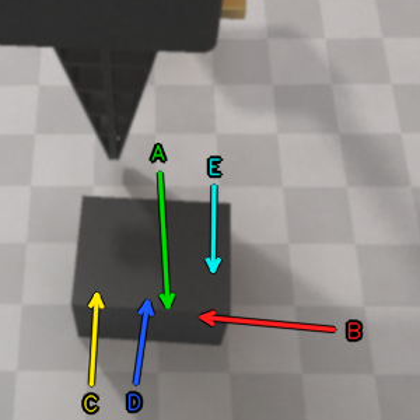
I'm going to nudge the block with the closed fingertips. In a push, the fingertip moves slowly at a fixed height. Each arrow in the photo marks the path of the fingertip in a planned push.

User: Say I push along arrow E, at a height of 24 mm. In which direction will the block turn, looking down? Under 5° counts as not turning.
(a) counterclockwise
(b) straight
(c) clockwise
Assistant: c
